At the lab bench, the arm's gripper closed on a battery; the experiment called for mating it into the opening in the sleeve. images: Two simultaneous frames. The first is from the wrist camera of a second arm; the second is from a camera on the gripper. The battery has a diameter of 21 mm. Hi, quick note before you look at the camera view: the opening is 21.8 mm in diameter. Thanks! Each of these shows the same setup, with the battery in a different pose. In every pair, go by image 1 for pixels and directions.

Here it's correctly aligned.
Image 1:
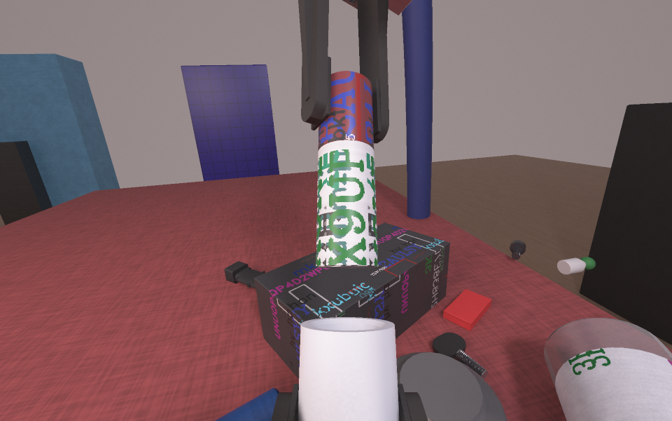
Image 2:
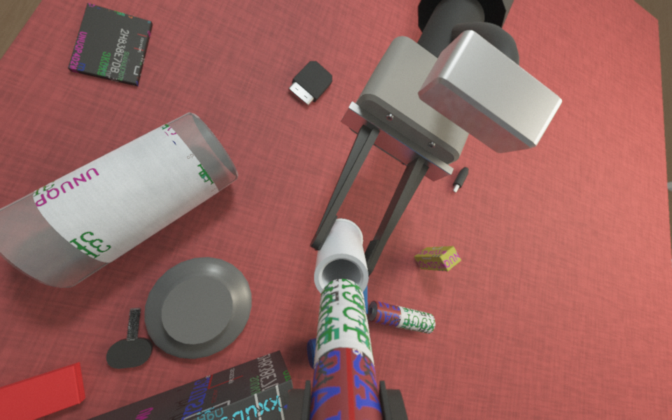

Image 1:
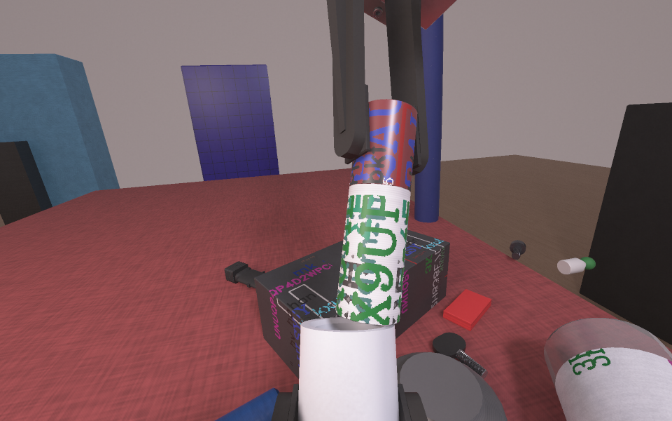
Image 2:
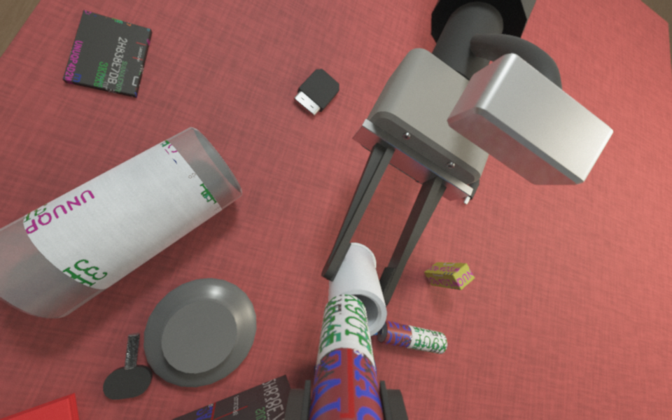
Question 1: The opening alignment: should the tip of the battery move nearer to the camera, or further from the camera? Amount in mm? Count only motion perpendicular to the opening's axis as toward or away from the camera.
1.8 mm nearer

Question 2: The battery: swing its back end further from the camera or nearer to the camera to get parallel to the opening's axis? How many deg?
7.5° further

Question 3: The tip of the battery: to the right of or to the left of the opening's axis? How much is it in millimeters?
6.4 mm right

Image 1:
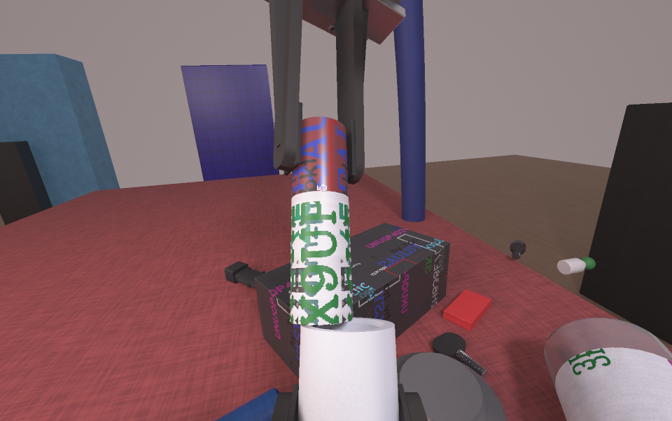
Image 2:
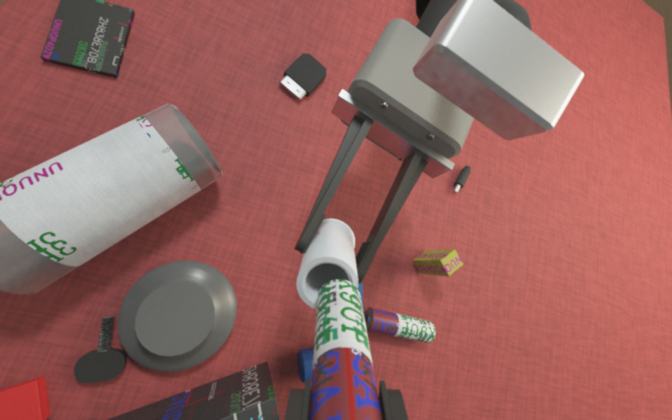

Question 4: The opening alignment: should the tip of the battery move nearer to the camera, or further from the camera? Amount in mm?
3.1 mm nearer

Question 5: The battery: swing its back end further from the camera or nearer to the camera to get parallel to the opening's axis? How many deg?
0.5° further

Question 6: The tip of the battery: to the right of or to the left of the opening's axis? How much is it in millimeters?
8.4 mm left

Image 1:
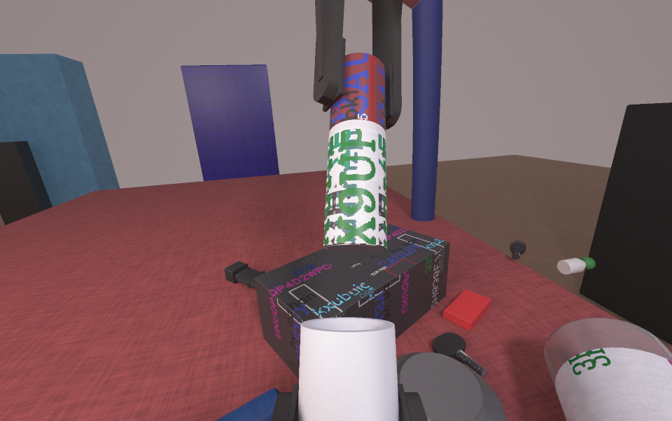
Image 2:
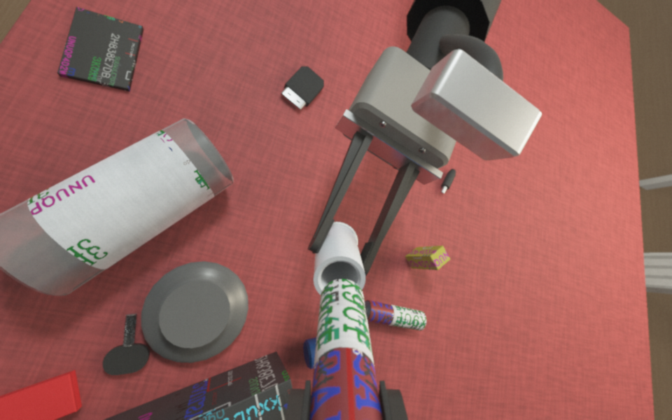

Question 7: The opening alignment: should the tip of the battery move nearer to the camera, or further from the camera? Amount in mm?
3.7 mm further

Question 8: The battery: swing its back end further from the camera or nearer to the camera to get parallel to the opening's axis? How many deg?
1.4° nearer

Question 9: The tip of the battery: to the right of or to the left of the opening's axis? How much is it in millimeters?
2.7 mm right

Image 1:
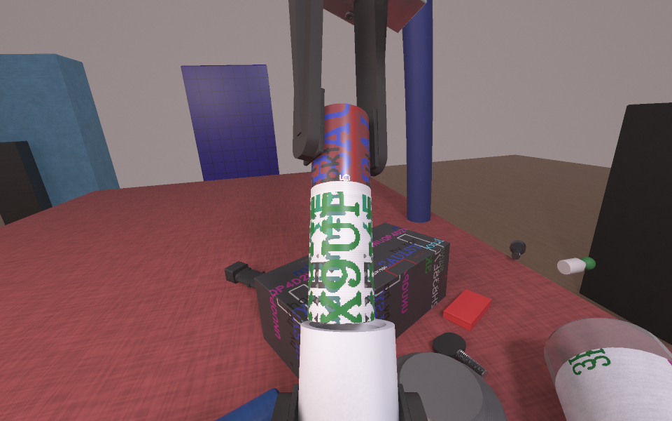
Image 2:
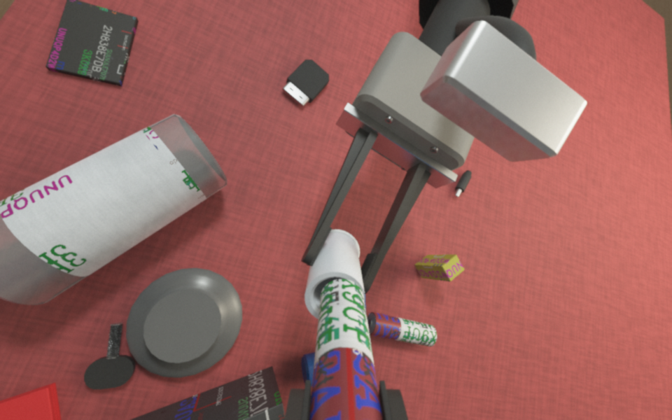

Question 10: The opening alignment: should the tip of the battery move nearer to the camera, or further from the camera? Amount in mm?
3.4 mm further

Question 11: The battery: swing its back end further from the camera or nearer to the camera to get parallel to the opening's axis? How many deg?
0.0°

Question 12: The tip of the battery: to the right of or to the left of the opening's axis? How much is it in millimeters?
2.0 mm left
